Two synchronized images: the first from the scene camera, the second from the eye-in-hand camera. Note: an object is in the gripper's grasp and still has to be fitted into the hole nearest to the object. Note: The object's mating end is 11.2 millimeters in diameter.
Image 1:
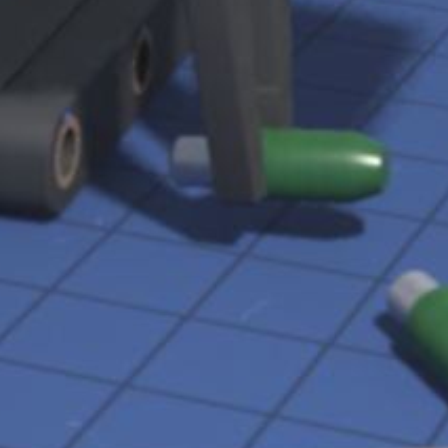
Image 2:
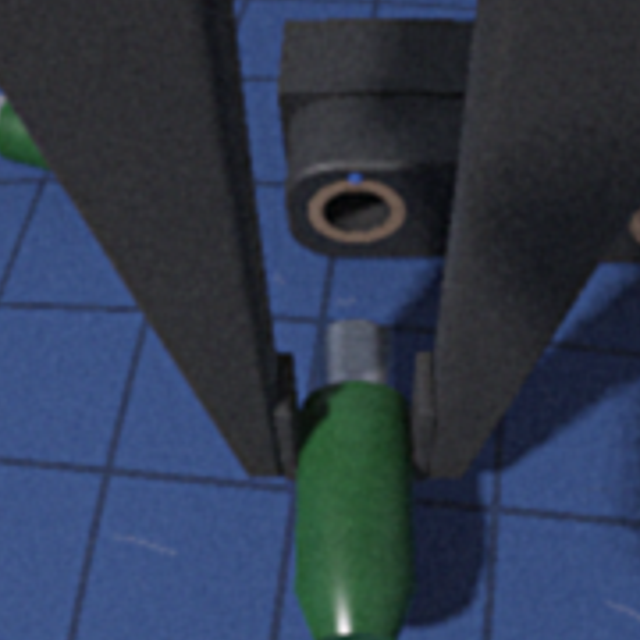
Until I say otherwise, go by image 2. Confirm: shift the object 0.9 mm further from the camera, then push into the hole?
No. Swing the object's tail end 5° further from the camera, pivoting on its tip. Then make that move, and slide it straight in.
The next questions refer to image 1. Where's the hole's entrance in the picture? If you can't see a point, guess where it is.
x=67, y=152
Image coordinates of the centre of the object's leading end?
x=173, y=161
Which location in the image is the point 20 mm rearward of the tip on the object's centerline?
x=259, y=164
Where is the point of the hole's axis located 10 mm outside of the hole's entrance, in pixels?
x=109, y=157
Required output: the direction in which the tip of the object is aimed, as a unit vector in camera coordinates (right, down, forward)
[-0.96, -0.01, 0.28]
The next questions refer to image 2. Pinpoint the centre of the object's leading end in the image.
x=355, y=333
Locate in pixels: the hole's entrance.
x=356, y=212
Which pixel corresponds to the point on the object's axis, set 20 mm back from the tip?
x=355, y=447
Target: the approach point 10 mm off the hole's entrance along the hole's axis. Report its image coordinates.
x=356, y=258
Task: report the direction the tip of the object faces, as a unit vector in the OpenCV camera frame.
[0.00, -0.90, 0.44]
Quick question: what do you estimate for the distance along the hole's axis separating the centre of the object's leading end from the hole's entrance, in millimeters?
25.0
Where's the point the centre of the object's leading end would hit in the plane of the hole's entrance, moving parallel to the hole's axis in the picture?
x=356, y=208
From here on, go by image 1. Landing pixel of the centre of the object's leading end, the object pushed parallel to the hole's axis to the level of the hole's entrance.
x=67, y=148
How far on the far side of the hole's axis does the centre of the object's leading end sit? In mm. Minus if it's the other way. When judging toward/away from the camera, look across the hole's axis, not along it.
-0.4
